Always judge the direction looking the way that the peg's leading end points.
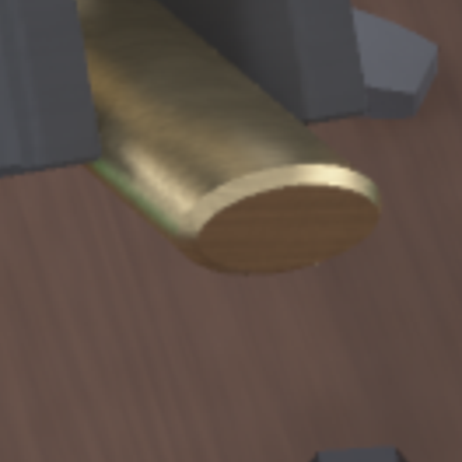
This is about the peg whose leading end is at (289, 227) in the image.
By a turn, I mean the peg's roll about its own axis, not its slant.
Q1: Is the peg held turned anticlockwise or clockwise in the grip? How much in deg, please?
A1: 6° anticlockwise
